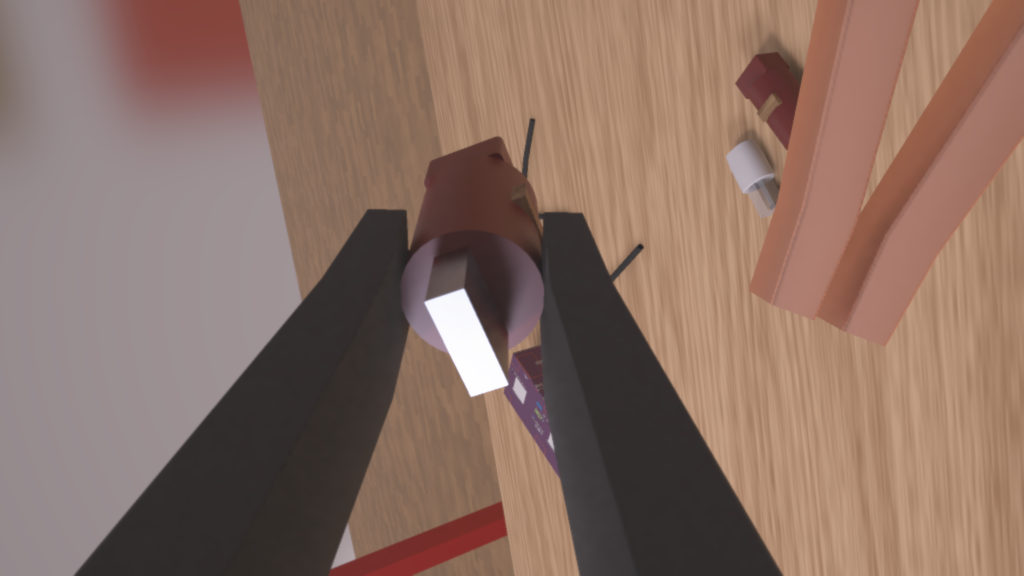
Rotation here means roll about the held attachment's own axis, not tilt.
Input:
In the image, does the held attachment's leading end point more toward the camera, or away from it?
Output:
Away
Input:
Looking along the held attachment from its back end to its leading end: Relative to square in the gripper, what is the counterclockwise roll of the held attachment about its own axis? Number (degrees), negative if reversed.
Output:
22
